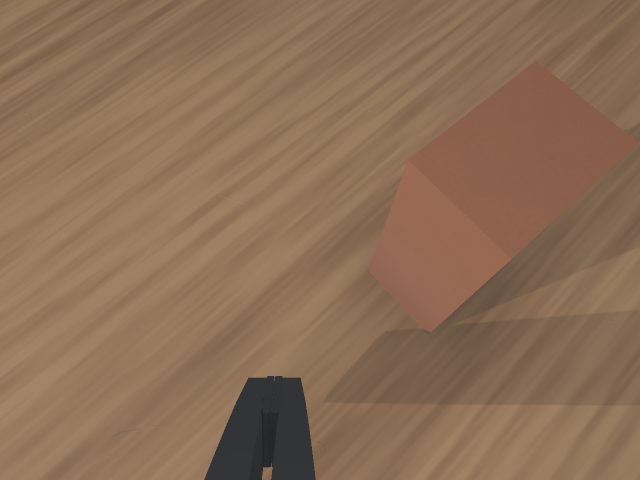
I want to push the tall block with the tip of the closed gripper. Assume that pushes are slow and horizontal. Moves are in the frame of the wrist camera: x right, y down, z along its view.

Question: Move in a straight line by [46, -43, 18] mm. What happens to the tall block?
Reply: It slides, and turns clockwise by about 15° (seen from above).
